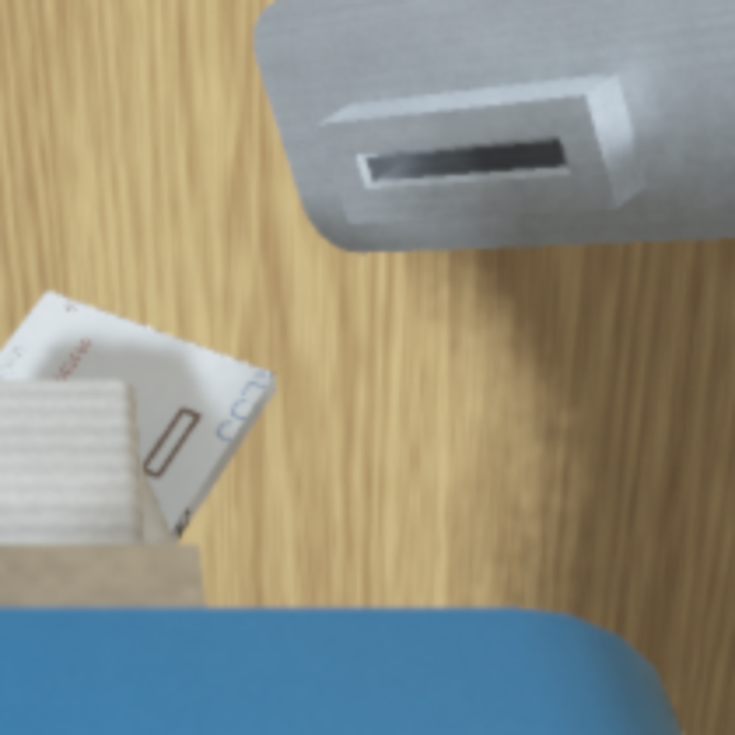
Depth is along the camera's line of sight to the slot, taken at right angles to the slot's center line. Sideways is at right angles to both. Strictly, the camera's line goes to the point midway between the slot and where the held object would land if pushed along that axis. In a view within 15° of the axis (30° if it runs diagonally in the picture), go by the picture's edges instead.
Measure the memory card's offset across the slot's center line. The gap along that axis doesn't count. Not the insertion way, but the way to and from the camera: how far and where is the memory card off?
1.7 mm too far from the camera
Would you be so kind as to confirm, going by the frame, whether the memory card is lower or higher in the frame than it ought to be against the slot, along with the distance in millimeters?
Higher, 2.5 mm
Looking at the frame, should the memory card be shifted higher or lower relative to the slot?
Lower
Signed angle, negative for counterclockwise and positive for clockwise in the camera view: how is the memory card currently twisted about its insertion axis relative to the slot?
26°
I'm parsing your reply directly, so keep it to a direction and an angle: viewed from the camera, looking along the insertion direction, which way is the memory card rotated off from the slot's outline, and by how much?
clockwise 26°
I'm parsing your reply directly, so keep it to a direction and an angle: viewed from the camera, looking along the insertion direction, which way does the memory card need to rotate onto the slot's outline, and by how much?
counterclockwise 26°
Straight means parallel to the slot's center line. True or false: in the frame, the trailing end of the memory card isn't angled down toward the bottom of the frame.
False
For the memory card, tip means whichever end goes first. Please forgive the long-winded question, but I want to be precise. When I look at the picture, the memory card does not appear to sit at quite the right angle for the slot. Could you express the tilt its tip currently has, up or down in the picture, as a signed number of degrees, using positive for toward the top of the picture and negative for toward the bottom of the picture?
+18°
